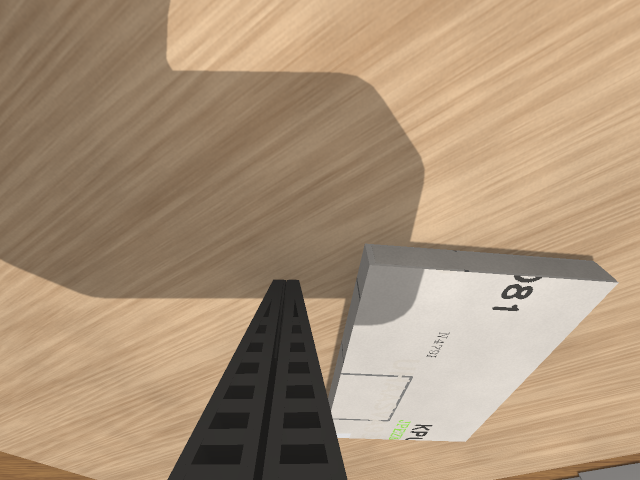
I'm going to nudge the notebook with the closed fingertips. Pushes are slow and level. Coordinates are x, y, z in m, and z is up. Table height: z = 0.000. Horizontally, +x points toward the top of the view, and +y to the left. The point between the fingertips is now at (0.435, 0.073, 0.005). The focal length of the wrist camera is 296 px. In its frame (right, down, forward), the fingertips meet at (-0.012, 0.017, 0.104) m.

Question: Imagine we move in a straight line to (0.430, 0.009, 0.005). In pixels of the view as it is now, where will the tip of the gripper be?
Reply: (463, 297)

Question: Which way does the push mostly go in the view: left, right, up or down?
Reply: right

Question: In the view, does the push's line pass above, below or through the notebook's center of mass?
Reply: Above it

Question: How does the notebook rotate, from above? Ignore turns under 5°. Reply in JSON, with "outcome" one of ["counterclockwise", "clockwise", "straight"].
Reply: {"outcome": "clockwise"}

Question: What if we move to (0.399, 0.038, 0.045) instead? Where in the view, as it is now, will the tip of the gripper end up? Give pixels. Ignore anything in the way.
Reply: (394, 460)
